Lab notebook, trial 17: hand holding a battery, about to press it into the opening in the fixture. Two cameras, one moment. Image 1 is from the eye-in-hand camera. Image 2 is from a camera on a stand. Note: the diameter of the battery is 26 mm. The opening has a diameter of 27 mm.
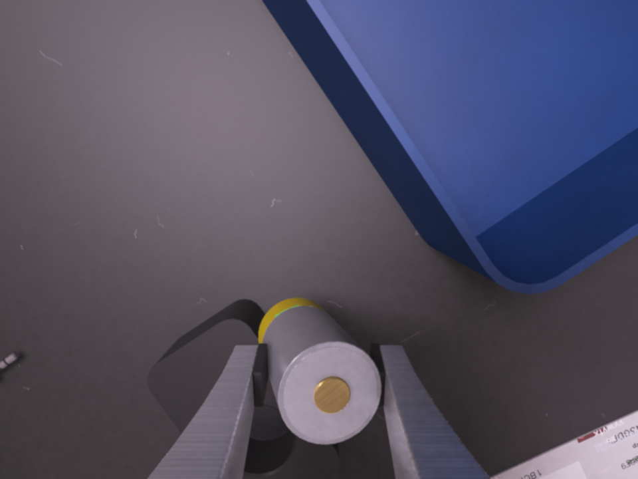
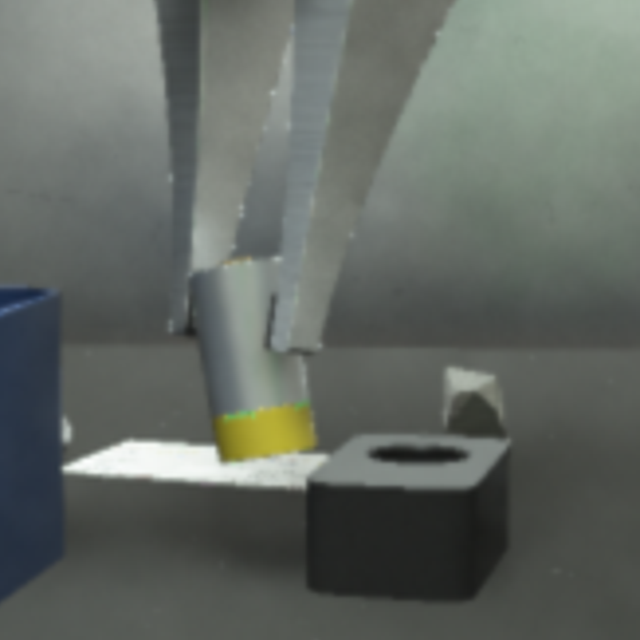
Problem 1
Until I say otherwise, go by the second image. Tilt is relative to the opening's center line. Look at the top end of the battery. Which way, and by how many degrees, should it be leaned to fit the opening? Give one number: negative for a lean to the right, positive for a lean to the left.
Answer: -10°
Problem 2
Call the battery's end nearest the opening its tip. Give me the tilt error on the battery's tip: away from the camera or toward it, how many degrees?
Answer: Toward the camera, 8°
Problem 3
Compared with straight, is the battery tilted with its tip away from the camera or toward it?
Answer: It's tilted with its tip toward the camera.
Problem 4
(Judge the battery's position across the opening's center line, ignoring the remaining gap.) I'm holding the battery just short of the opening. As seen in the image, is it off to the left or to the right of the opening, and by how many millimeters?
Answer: To the left, 39.3 mm
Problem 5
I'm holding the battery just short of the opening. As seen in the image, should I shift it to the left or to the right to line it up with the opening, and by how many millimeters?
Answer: To the right, 39.3 mm
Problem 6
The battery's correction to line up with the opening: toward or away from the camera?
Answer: Away
